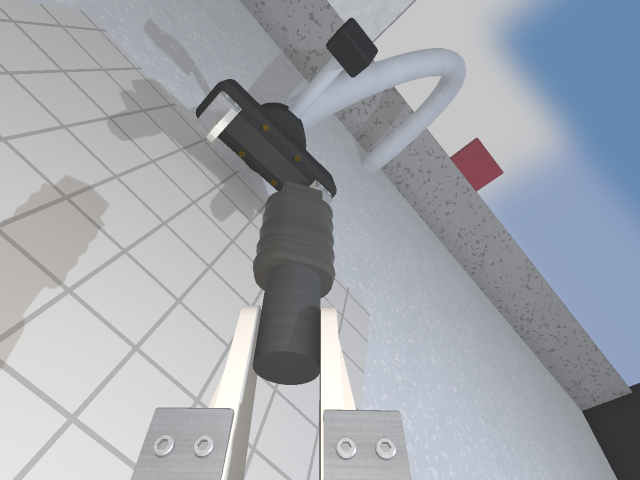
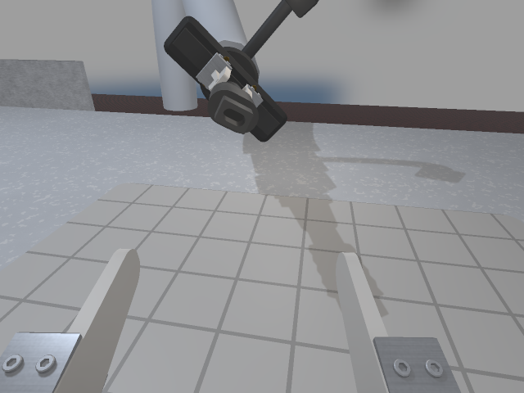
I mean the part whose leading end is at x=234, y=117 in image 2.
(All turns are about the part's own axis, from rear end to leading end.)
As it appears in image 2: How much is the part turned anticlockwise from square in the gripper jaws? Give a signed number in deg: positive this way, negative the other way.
+17

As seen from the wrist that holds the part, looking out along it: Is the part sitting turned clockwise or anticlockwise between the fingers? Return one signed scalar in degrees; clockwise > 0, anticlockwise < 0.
+17

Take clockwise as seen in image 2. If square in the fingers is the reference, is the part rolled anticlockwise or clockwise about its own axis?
Anticlockwise
